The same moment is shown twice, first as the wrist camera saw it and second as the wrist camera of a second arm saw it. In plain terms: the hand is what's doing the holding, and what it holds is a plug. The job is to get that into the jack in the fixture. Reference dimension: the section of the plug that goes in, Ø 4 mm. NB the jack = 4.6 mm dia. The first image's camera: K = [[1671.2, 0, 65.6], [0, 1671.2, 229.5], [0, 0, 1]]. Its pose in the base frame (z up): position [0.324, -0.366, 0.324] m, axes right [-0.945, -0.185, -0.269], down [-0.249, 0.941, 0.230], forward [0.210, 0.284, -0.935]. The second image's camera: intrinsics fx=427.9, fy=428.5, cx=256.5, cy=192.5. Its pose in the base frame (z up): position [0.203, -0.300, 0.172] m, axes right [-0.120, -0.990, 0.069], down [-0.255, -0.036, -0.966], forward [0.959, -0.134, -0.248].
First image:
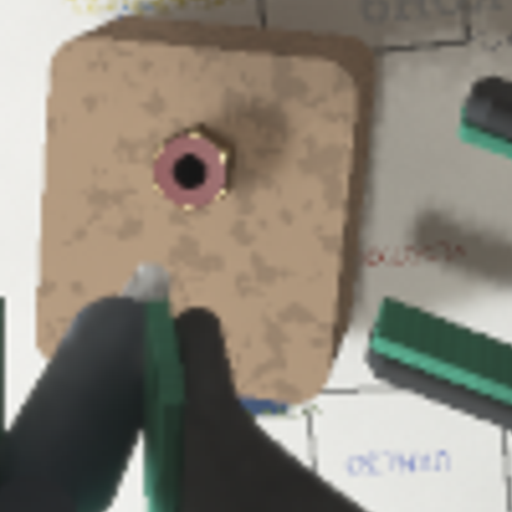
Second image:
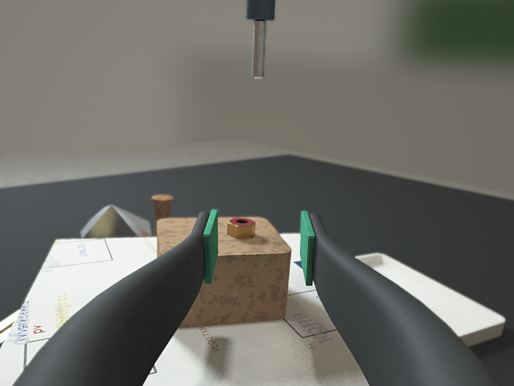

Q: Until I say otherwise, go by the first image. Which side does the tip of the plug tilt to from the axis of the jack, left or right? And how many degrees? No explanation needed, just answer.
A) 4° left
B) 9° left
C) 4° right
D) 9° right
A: A
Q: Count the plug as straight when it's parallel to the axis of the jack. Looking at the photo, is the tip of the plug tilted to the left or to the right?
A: To the left.
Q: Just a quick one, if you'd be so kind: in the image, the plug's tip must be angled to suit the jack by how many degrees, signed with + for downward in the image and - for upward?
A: +3°
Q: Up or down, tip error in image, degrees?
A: Up 3°
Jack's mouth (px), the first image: [189, 171]
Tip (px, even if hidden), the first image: [152, 280]
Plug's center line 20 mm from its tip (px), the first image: [115, 354]
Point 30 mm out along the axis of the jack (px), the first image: [134, 226]
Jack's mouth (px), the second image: [241, 221]
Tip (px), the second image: [257, 78]
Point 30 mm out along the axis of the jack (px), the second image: [246, 141]
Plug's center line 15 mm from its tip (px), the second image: [259, 29]
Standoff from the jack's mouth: 52.1 mm
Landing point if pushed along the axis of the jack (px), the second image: [247, 227]
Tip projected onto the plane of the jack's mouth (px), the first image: [244, 173]
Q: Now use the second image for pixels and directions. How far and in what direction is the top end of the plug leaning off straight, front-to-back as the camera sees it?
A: 4° toward the camera
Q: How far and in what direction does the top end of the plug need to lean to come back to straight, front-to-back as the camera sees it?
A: 4° away from the camera
